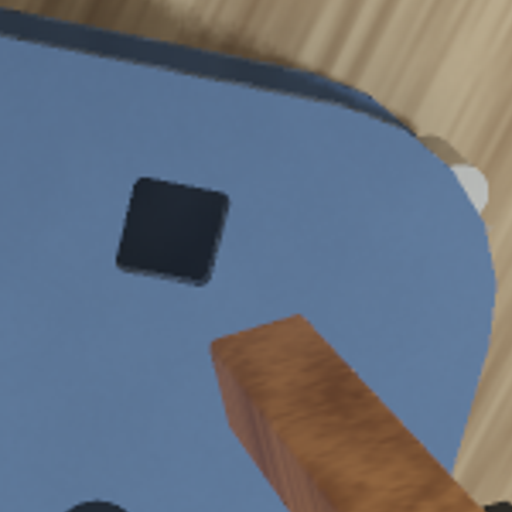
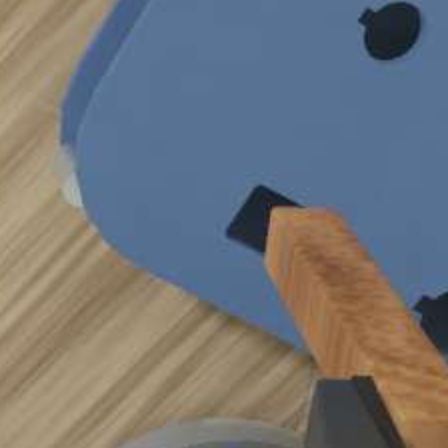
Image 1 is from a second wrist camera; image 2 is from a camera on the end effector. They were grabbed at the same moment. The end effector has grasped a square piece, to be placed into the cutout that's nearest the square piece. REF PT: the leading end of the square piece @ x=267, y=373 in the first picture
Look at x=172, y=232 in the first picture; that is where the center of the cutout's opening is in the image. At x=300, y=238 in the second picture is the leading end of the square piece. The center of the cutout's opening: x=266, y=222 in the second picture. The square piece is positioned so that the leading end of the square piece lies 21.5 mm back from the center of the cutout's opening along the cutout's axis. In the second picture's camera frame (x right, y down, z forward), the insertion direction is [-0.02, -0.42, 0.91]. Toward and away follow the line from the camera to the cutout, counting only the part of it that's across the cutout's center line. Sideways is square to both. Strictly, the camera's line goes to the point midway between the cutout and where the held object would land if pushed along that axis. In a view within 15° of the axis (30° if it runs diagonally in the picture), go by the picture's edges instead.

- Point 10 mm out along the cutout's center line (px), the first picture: x=189, y=265
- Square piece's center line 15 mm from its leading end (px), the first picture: x=317, y=434
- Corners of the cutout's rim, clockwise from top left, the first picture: x=136, y=175, x=232, y=194, x=208, y=288, x=113, y=269
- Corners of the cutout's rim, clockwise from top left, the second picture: x=257, y=182, x=309, y=210, x=273, y=261, x=222, y=235
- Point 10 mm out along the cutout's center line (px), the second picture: x=288, y=251
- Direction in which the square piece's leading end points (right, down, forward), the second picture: [0.04, -0.43, 0.90]
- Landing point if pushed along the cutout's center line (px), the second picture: x=250, y=177
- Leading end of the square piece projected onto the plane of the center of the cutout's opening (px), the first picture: x=223, y=293
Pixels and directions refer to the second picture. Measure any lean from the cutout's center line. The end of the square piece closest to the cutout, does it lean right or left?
It leans right.
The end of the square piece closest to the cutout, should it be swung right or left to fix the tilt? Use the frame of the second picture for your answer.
It should be swung left.
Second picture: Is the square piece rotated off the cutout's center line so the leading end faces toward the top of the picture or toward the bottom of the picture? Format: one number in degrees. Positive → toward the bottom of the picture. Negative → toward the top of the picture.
0
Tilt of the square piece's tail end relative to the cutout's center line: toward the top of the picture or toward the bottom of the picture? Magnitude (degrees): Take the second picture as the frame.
0°
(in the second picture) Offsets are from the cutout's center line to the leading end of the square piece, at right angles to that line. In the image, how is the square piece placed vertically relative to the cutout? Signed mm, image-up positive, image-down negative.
+6 mm
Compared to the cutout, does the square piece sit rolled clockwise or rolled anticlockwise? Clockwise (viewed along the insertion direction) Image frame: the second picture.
Anticlockwise
